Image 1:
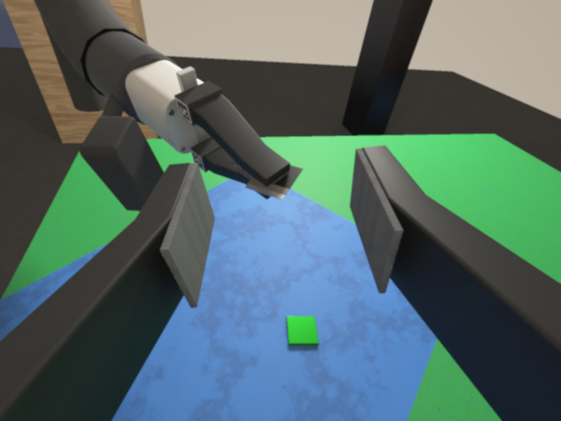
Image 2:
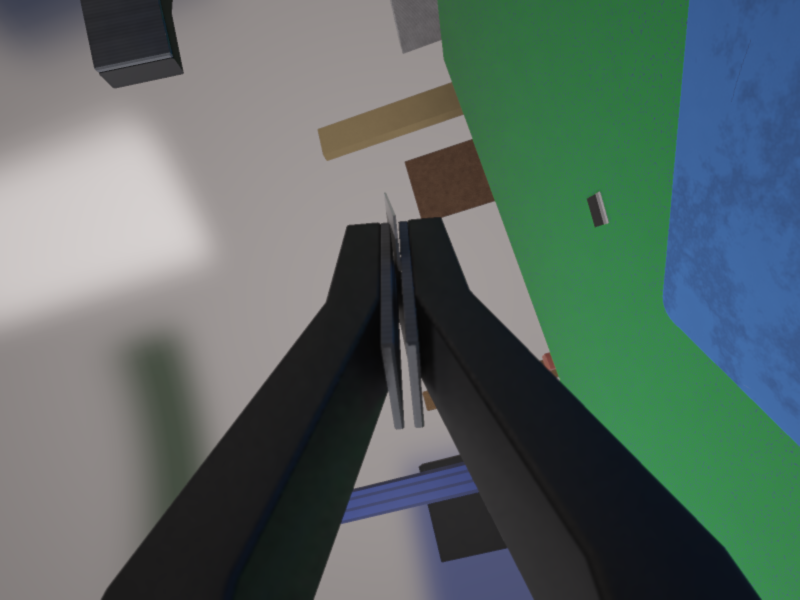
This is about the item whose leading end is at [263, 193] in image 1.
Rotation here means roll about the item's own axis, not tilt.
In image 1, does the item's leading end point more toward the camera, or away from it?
toward

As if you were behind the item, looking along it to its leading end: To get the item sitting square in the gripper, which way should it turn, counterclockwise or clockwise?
counterclockwise
